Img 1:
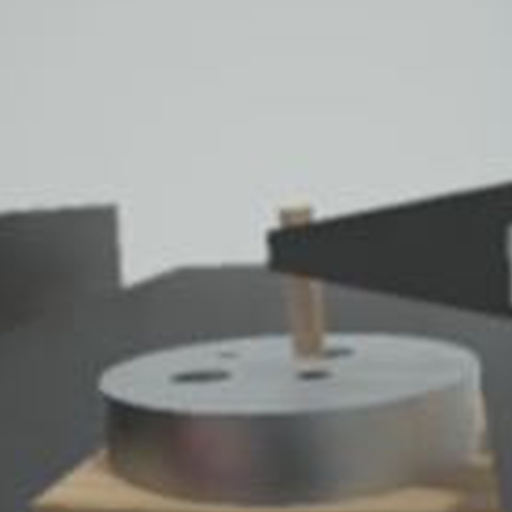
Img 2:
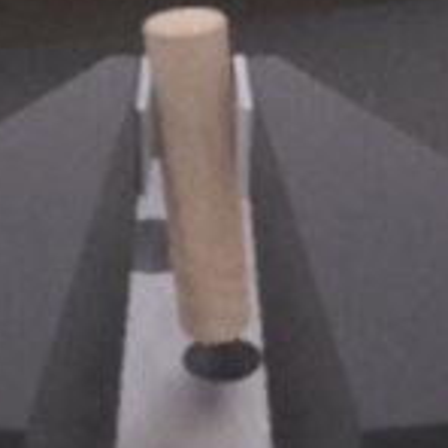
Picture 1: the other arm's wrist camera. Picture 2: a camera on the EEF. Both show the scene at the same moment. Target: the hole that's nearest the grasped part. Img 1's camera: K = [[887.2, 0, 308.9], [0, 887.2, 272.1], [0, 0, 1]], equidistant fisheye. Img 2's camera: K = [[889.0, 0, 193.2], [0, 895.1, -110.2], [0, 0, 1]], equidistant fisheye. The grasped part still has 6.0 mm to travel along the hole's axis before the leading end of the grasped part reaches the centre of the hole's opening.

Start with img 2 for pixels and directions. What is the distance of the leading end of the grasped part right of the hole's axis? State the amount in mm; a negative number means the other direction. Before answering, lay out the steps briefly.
Lower end at [215, 323], hole at [222, 358]
Gap along the axis ≈ 6.0 mm
Pushed straight in, it lands at [215, 357]
Its miss has a component of 7.1 px left
Scale that way ≈ 7.2 px/mm
Offset = 7.1 / 7.2 = 1.0 mm
Answer: -1.0
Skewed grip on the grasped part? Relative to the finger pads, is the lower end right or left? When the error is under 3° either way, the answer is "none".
Right
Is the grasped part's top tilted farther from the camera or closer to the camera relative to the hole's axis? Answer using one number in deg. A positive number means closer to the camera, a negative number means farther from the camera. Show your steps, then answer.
Lower end at [215, 323]
30 mm back along its center line: [195, 126]
If it were straight, that would be at [218, 125]
The difference has a component of 0.0 px closer to the camera
At about 3.13 px/mm, that's 0.0 / 3.13 = 0.0 mm
Its top leans asin(0.0 / 30) = 0° that way
Answer: 0
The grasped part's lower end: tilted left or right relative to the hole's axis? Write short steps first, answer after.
Lower end at [215, 323]
30 mm back along its center line: [195, 126]
If it were straight, that would be at [218, 125]
The difference has a component of 22.9 px left
At about 8.1 px/mm, that's 22.9 / 8.1 = 2.8 mm
Its top leans asin(2.8 / 30) = 5° that way, so its lower end points right
Answer: Right
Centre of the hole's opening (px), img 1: [312, 374]
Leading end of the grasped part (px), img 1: [309, 355]
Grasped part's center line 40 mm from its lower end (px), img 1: [296, 219]
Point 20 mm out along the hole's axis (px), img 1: [309, 307]
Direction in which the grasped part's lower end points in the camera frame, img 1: [0.10, 0.98, 0.17]
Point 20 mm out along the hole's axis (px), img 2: [224, 237]
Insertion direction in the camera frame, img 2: [0.00, 0.99, 0.13]
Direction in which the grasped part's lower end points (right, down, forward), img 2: [0.09, 0.99, 0.13]
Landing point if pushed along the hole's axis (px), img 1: [310, 375]
